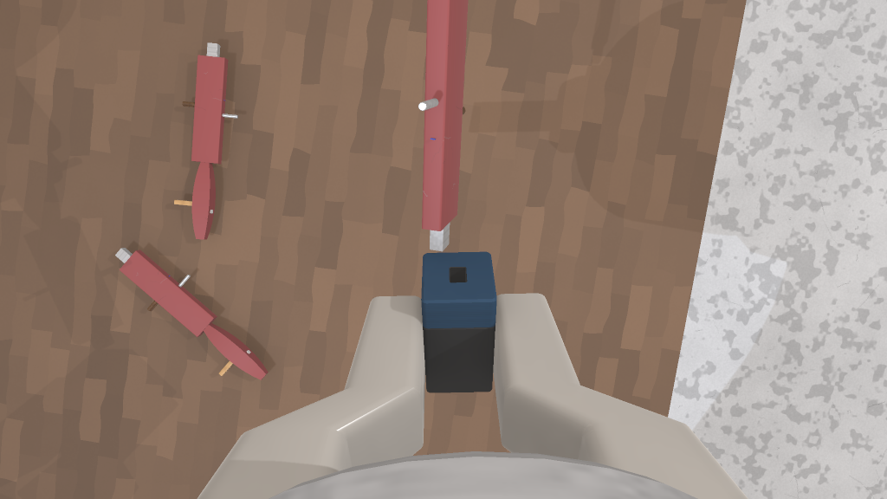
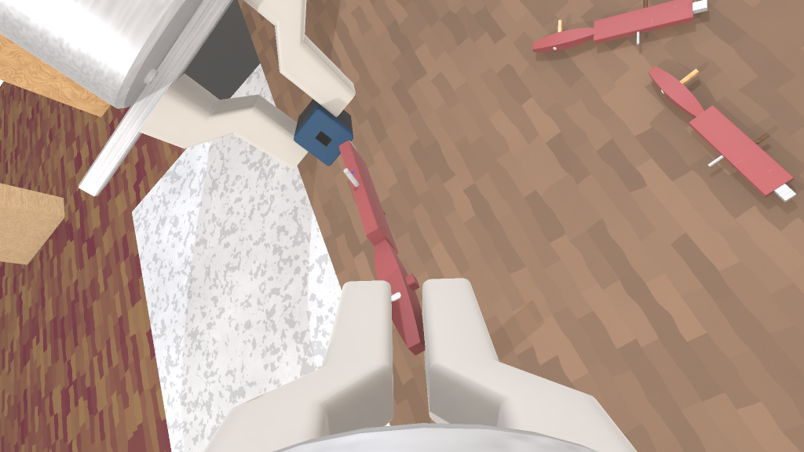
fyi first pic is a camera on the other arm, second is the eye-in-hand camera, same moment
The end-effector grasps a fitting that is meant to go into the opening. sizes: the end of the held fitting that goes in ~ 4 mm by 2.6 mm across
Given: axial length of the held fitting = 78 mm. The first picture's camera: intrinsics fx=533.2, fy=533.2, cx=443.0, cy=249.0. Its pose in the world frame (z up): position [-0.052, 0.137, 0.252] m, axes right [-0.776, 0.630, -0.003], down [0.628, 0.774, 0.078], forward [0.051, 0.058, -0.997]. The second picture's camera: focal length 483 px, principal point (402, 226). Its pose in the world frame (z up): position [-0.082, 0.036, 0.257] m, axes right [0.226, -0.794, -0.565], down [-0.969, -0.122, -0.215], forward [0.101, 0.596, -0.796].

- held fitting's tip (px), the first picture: (439, 247)
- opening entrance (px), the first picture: (457, 274)
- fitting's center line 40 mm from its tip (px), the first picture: (447, 18)
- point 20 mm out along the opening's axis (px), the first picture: (457, 175)
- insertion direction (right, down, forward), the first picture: [0.02, 0.81, 0.58]
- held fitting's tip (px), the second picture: (349, 146)
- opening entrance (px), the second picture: (323, 138)
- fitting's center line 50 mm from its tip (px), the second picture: (385, 253)
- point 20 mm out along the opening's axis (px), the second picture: (322, 162)
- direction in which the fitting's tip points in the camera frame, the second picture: [-0.25, -0.63, 0.73]
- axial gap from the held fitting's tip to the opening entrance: 1 mm
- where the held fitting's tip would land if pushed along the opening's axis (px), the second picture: (349, 146)
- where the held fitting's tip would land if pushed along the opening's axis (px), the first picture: (439, 249)

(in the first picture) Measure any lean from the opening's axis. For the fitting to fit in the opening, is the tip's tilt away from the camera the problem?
No

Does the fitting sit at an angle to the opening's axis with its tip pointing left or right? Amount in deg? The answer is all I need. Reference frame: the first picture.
left, 3°

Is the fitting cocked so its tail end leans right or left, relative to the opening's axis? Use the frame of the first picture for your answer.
right

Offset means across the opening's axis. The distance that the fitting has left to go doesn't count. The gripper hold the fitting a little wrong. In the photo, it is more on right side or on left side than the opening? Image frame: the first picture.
Left side

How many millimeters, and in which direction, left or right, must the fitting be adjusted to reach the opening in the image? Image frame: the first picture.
3 mm, right

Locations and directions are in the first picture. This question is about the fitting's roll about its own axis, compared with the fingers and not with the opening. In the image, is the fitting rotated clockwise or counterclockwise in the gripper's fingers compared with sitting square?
counterclockwise

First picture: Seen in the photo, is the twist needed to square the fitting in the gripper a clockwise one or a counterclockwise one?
It's a clockwise twist.

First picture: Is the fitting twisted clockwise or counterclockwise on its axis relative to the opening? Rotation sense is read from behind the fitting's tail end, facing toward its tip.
clockwise

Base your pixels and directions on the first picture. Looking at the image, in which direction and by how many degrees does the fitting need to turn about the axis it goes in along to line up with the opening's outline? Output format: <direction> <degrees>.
counterclockwise 18

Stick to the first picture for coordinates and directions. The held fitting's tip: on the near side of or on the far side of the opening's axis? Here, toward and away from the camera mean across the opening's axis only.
far side
